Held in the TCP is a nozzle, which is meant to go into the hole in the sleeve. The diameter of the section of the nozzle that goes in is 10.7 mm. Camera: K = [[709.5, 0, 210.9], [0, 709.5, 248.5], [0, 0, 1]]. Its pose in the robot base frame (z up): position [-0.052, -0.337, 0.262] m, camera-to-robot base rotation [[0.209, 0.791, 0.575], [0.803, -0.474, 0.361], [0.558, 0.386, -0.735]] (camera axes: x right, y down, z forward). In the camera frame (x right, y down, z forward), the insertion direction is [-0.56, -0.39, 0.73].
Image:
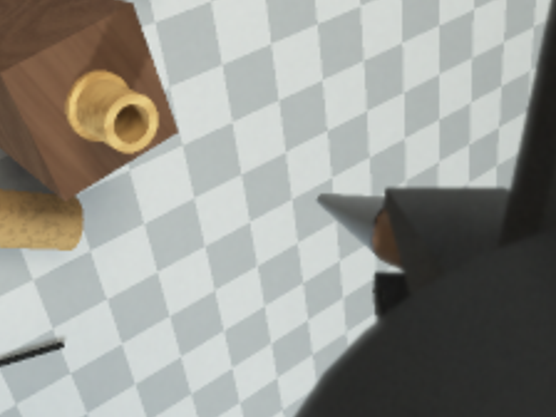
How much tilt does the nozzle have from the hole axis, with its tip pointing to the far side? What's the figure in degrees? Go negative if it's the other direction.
+2
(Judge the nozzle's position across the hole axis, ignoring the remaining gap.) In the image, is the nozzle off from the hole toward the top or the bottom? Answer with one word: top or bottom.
top
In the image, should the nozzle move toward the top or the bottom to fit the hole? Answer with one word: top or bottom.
bottom
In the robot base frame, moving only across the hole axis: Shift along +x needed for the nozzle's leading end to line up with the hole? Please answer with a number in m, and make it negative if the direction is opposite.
+0.0080
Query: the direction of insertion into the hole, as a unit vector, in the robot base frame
[0.00, 0.00, -1.00]
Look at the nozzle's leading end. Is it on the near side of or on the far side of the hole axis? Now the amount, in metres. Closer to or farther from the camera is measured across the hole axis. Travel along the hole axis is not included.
near side, 0.0067 m
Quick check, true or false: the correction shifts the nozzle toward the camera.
False
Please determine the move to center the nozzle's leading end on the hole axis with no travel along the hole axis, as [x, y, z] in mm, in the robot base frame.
[8.0, 1.1, 0.0]
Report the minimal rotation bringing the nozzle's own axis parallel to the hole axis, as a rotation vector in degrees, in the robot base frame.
[0, 4, 0]
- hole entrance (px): (131, 123)
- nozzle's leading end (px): (321, 198)
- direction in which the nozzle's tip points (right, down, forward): [-0.55, -0.33, 0.77]
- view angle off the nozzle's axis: 46°
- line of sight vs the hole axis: 32°
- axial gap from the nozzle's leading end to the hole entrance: 0.0801 m
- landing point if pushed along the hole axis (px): (120, 98)
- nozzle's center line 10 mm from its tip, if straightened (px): (359, 217)
